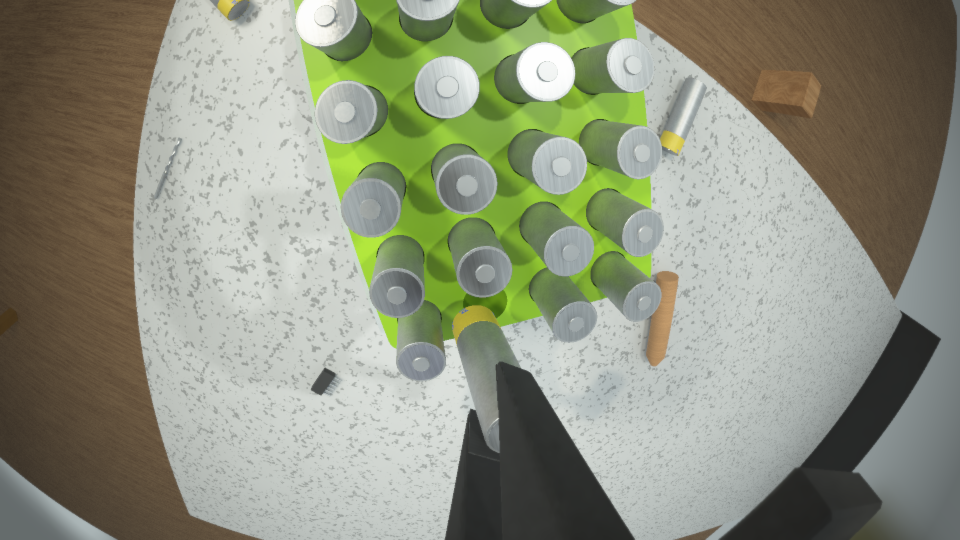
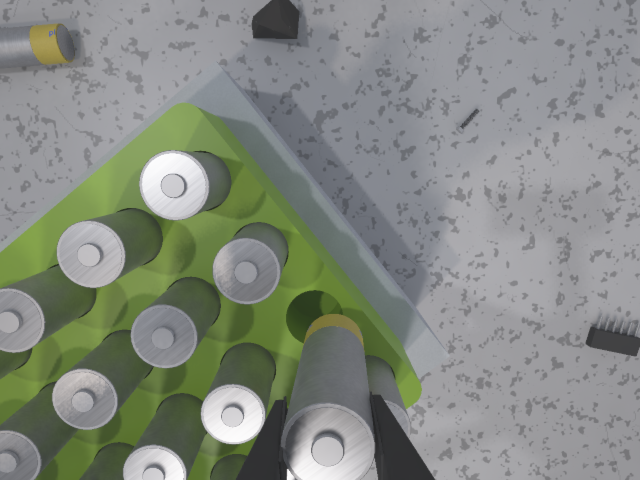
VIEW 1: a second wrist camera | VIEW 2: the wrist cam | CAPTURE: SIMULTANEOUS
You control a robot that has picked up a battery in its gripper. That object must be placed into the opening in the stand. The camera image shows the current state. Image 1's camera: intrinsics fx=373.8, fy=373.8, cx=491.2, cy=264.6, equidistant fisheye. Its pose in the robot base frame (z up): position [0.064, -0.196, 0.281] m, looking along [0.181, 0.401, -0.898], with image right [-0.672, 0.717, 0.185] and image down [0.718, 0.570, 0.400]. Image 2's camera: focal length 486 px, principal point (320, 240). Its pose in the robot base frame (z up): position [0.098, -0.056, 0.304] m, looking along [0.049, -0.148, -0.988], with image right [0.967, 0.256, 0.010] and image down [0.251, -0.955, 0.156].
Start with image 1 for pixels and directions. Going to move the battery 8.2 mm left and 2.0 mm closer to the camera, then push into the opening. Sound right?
No. That move goes the wrong way. Swing the battery's rear end 3.4° left, pivoting on its tip. Move the battery 8.2 mm right and 2.0 mm closer to the camera. Then slide it straight in.
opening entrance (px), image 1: (485, 303)
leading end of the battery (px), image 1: (474, 324)
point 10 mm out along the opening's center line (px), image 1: (488, 313)
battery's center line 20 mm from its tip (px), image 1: (483, 348)
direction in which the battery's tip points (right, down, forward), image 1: [-0.23, -0.36, 0.90]
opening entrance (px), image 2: (314, 318)
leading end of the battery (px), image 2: (333, 341)
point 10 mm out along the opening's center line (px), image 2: (314, 326)
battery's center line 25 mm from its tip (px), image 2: (332, 368)
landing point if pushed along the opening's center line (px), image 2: (332, 329)
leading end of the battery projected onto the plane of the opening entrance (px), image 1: (470, 311)
